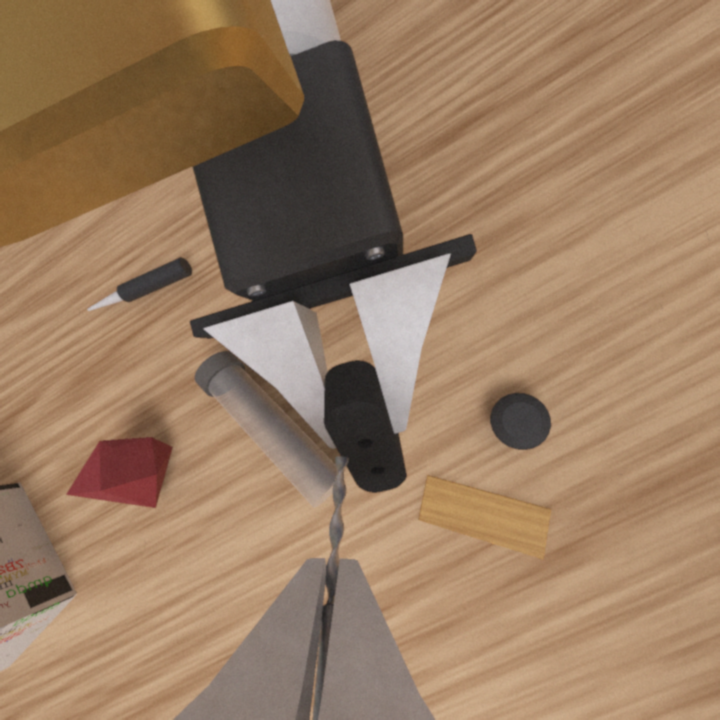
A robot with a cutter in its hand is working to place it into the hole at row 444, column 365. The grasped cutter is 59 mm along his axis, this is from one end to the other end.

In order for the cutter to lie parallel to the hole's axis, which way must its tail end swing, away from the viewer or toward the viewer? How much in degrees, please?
toward, 8°
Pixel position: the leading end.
(341, 458)
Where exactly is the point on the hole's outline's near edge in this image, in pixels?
(365, 439)
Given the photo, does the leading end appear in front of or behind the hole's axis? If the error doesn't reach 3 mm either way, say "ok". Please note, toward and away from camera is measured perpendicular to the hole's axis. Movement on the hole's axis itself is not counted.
ok
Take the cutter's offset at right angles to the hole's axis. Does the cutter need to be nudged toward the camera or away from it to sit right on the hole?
Away from it
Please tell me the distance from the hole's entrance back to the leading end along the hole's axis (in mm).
5.7 mm
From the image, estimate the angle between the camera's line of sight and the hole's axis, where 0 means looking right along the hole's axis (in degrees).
52°
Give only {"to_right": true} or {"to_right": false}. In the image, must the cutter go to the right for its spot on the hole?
{"to_right": true}
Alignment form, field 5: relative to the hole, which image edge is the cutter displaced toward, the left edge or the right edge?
Left edge
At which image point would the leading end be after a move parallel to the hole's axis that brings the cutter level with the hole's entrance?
(341, 440)
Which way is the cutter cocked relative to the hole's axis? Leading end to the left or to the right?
right
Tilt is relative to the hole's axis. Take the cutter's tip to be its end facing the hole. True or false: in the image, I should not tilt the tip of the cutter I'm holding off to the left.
False
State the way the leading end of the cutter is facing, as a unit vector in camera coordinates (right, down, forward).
[0.03, -0.73, 0.68]
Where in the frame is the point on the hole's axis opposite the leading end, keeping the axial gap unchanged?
(366, 461)
